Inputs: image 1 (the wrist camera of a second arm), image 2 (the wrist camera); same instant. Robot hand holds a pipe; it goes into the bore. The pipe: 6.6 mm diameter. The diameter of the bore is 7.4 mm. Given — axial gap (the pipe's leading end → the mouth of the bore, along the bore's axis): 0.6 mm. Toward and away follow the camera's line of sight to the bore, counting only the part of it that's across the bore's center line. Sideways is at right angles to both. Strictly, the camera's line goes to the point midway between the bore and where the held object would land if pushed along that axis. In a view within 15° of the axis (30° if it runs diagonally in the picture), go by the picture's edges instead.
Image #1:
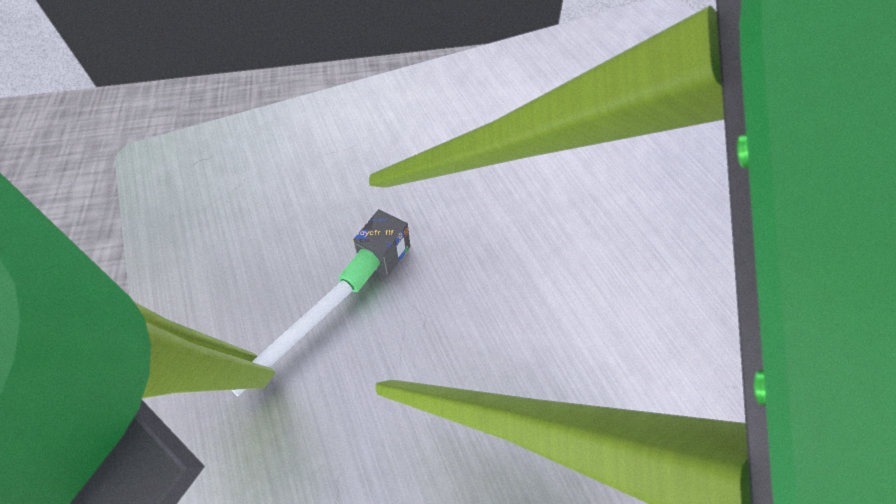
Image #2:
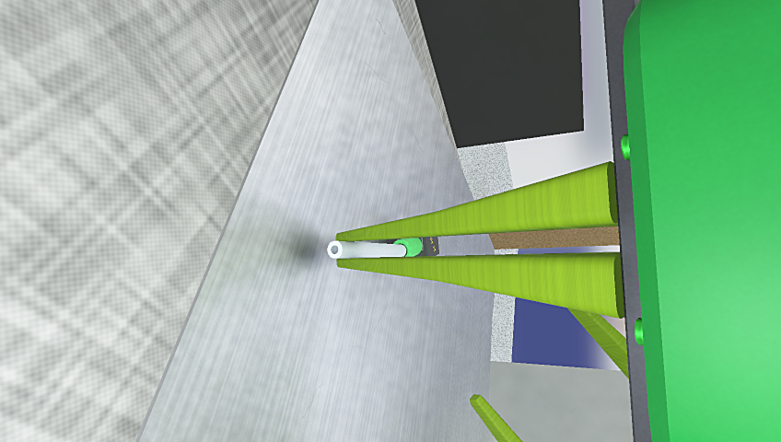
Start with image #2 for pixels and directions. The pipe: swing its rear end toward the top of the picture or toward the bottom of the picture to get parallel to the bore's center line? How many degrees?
Down, 9.0 degrees

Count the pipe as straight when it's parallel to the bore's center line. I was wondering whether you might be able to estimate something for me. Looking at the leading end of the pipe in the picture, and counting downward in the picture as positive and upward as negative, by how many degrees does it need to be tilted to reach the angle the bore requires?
-9.0°
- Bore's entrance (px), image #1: (347, 284)
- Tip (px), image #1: (347, 285)
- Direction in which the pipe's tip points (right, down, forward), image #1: [0.64, -0.63, 0.43]
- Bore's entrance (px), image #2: (400, 250)
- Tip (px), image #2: (400, 250)
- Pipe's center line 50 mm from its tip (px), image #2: (351, 249)
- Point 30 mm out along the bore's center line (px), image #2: (375, 261)
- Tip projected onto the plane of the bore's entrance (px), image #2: (400, 250)
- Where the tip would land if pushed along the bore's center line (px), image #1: (348, 284)
